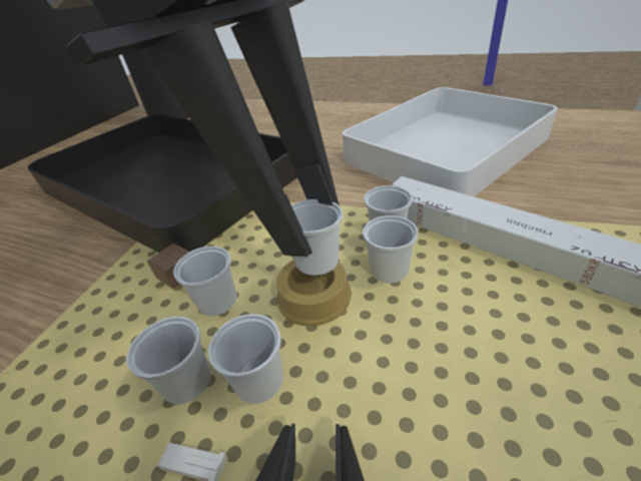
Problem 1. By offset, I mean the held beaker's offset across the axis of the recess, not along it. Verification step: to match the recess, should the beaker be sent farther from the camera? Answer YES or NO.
NO

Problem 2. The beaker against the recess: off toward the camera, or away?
away

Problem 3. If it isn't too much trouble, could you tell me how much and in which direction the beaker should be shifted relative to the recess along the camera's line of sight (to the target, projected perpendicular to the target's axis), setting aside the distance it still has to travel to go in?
2 mm toward the camera

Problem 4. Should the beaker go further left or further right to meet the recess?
left
